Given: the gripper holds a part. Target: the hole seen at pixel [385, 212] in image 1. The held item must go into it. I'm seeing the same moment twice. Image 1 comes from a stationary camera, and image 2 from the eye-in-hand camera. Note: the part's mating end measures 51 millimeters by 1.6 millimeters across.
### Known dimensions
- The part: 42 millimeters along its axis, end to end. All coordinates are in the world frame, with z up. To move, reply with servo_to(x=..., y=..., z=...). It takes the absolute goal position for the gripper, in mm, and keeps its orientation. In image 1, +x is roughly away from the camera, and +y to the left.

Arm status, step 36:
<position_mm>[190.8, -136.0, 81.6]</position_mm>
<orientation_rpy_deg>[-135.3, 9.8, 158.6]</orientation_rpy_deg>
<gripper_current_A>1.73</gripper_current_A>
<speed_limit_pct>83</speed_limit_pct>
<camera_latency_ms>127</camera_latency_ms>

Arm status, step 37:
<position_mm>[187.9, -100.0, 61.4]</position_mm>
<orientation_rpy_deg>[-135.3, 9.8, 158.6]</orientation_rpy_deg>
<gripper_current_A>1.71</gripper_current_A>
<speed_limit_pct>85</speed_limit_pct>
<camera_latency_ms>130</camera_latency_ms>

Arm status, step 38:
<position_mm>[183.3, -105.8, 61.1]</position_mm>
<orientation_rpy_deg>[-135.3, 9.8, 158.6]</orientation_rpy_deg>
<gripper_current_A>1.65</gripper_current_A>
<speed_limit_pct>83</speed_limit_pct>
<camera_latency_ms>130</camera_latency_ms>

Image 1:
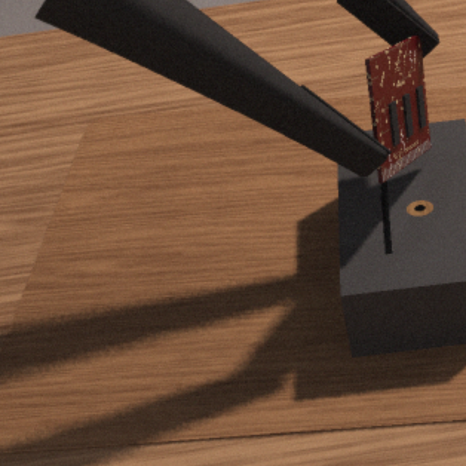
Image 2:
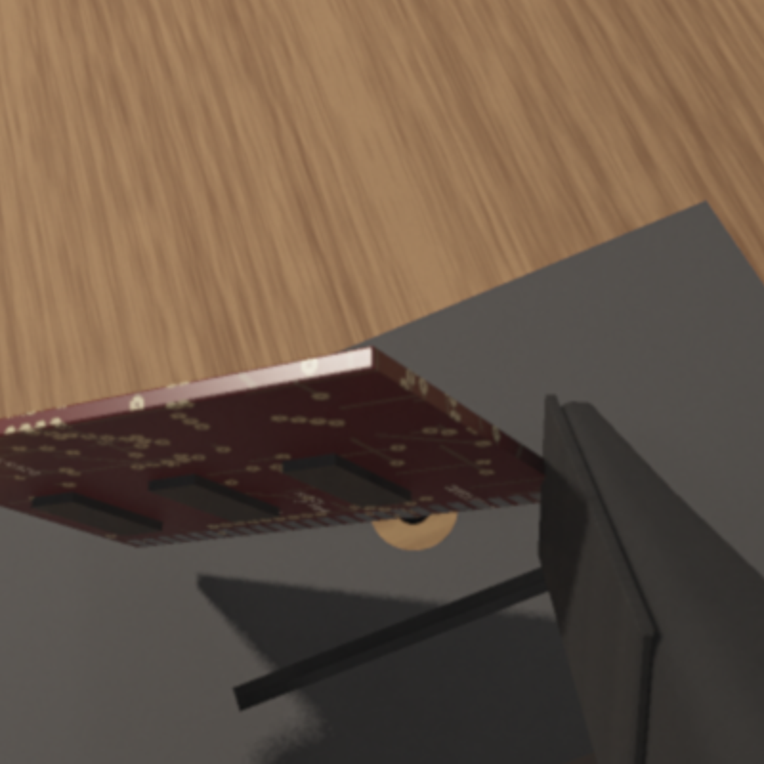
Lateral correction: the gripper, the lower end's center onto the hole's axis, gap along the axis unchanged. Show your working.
Now at [183.3, -105.8, 61.1]
Move by [-7.8, 9.6, 0.0]
x: 183.3 - 7.8 = 175.5
y: -105.8 + 9.6 = -96.2
z: 61.1 + 0.0 = 61.1
So: servo_to(x=175.5, y=-96.2, z=61.1)
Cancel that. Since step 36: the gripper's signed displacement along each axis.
[-7.5, 30.2, -20.5]
